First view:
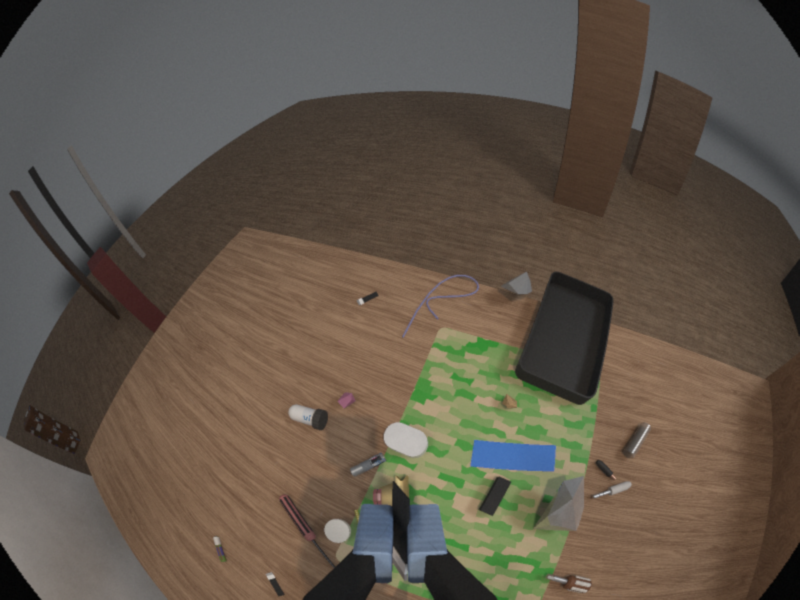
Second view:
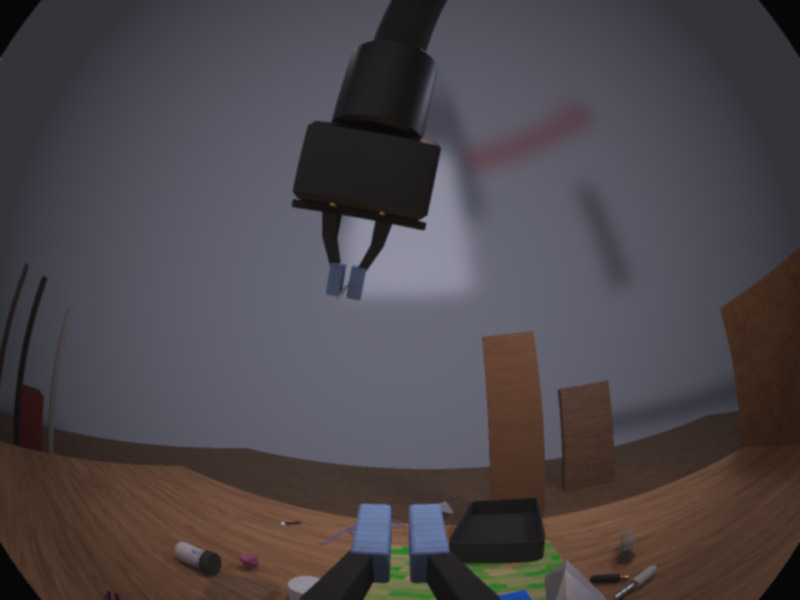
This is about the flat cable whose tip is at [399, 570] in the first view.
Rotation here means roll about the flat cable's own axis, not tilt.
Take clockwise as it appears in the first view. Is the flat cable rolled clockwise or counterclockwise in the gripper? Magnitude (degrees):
counterclockwise, 23 deg

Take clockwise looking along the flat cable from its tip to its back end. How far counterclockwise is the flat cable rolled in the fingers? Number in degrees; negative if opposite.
-23
